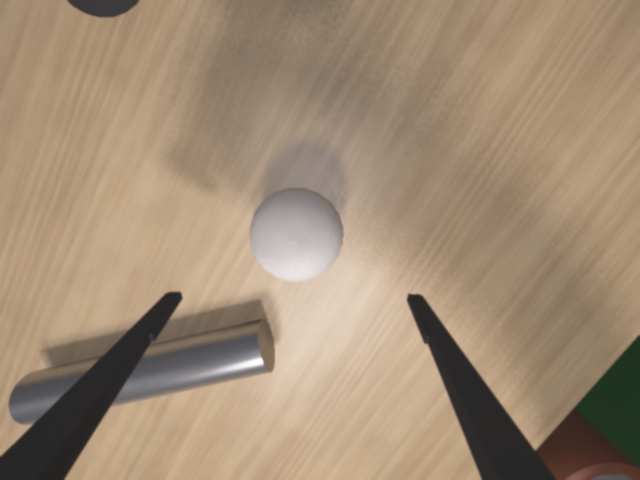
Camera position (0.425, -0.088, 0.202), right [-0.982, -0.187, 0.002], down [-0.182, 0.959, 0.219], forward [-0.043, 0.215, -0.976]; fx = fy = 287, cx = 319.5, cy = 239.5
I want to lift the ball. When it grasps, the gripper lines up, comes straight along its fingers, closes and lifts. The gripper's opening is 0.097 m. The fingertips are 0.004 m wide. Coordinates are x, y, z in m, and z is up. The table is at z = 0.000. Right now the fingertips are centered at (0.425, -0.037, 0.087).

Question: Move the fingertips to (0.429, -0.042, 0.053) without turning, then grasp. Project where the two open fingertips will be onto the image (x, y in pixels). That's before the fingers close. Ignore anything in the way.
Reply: (204, 259) and (384, 261)

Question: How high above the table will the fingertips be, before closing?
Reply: 0.053 m

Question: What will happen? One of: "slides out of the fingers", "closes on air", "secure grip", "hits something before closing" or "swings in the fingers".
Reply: slides out of the fingers
